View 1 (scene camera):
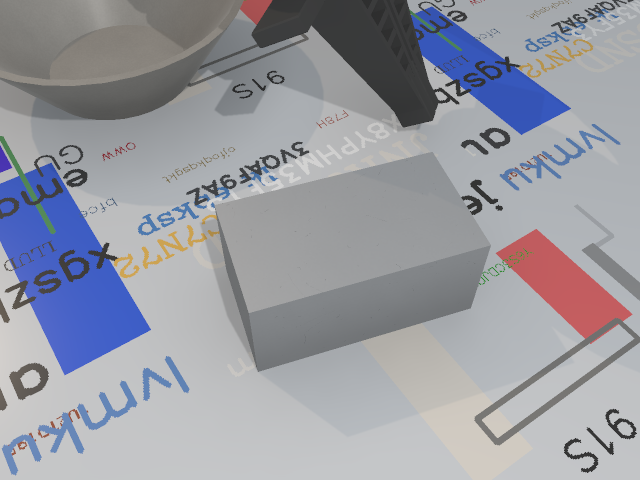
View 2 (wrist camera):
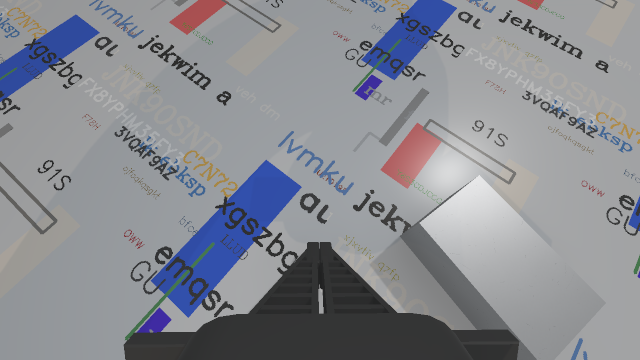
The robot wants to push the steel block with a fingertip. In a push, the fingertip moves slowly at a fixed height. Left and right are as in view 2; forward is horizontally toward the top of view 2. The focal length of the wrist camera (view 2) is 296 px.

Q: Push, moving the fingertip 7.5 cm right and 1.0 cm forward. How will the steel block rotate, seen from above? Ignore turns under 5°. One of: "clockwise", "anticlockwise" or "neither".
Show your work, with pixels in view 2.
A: The push goes from (319, 253) to (450, 235).
In view 2, it goes mostly right.
The center of mass is at (487, 264). Projected to the push's height, it's at (479, 266).
The push's line passes above the center of mass.
Pushing right, above the center of mass, turns it clockwise.
Answer: clockwise

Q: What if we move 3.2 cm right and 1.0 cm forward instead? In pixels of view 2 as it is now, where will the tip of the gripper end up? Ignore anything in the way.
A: (375, 236)
